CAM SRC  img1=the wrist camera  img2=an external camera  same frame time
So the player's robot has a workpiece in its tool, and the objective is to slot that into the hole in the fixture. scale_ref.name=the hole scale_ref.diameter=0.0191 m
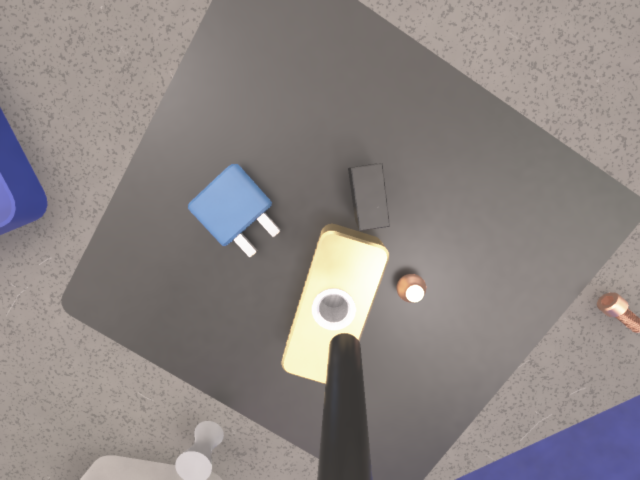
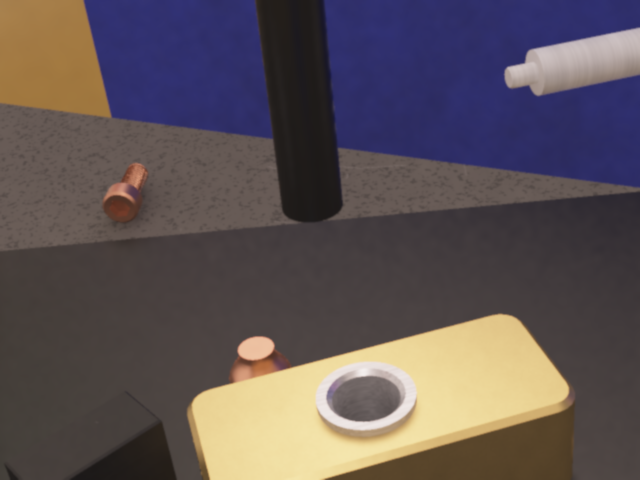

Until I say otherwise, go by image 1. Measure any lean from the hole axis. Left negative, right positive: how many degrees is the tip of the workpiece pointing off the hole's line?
2°

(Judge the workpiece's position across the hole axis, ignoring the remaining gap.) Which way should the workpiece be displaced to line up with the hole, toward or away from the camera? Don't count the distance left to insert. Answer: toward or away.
away

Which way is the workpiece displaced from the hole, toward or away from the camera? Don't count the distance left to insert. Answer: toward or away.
toward
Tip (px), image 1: (344, 347)
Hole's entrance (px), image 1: (333, 309)
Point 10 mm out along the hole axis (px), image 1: (333, 316)
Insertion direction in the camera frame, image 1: [0.04, -0.20, 0.98]
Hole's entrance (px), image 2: (365, 394)
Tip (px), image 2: (312, 205)
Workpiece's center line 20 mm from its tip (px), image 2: (304, 133)
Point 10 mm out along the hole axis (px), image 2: (362, 366)
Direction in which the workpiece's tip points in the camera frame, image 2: [0.09, 0.82, 0.56]
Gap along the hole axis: 61 mm
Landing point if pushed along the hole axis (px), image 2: (336, 394)
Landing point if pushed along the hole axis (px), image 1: (341, 300)
